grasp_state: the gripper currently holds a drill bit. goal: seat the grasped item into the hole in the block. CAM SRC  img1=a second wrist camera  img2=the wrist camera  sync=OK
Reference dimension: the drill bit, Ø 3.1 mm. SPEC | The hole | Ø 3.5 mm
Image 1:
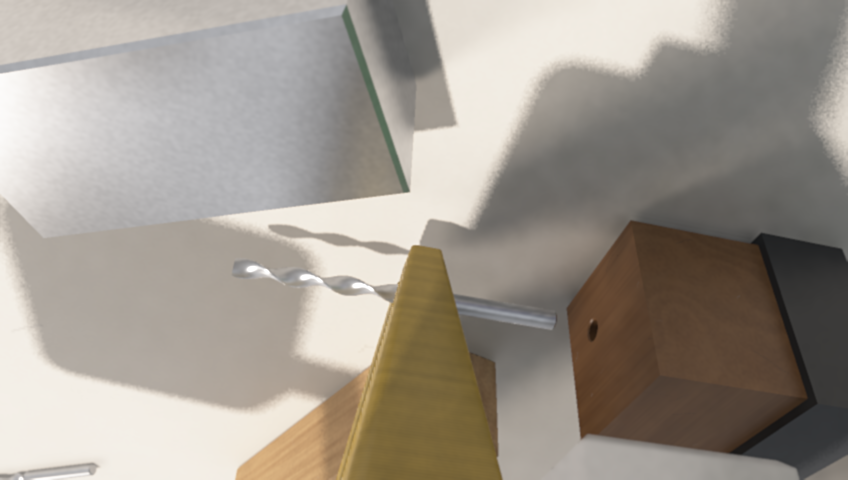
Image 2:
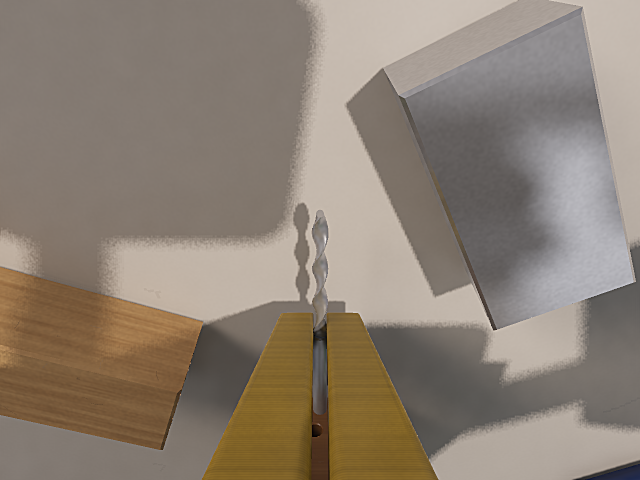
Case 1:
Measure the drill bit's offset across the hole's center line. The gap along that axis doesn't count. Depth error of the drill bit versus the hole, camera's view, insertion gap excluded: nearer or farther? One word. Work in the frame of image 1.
nearer
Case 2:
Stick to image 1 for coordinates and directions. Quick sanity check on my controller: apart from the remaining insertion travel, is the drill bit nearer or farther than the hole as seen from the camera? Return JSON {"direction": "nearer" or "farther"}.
{"direction": "nearer"}
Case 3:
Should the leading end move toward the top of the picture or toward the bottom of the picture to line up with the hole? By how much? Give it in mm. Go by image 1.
0 mm
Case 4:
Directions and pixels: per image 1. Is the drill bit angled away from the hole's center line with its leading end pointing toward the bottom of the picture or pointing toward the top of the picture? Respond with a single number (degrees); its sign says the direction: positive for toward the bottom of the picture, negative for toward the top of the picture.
0
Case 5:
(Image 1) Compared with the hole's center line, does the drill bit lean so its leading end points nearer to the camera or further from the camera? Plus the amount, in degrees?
0°
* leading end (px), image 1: (554, 320)
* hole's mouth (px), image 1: (592, 330)
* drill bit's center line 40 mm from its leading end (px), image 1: (300, 278)
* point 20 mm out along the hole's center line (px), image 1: (473, 310)
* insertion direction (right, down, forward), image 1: [0.97, 0.18, 0.17]
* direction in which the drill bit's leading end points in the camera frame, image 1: [0.97, 0.18, 0.17]
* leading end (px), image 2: (319, 410)
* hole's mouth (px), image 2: (314, 429)
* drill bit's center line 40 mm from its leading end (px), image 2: (319, 261)
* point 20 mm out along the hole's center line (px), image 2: (314, 367)
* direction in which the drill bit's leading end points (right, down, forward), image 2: [0.00, 0.86, 0.51]
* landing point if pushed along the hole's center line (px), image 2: (319, 430)
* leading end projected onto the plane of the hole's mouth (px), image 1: (595, 327)
